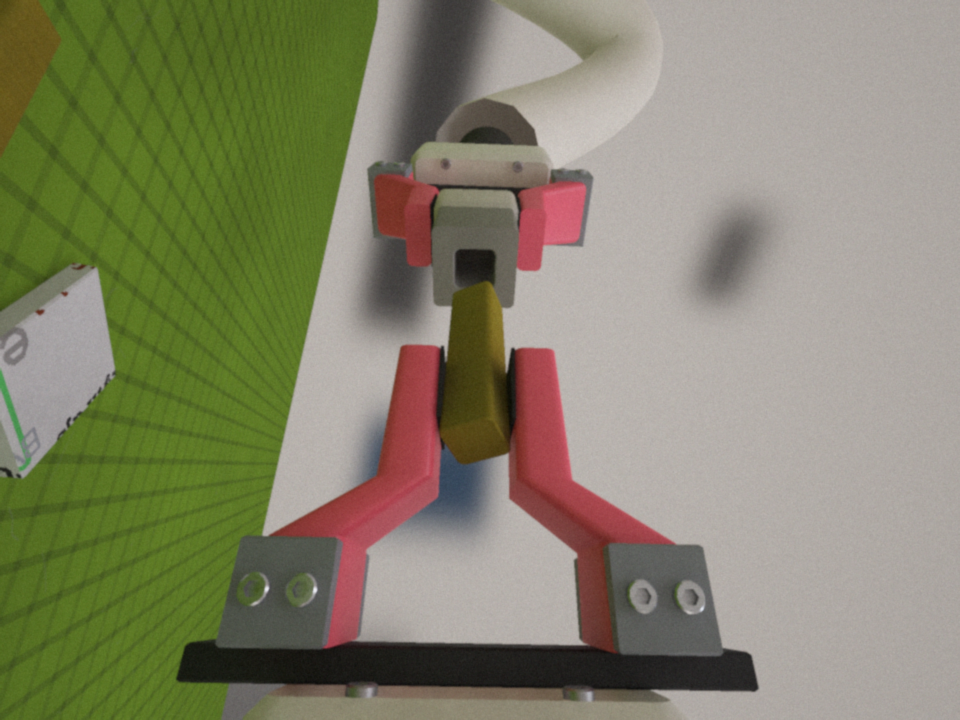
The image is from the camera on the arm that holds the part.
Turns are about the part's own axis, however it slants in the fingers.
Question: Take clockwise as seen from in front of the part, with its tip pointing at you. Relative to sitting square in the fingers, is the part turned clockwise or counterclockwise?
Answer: Clockwise
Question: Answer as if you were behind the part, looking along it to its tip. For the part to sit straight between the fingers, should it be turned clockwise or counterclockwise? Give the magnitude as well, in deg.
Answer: 24° clockwise
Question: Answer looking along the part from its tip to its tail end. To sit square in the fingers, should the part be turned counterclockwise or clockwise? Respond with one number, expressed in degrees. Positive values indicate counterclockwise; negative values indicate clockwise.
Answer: 24
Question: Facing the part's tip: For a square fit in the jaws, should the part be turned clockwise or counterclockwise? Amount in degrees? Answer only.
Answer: 24° counterclockwise
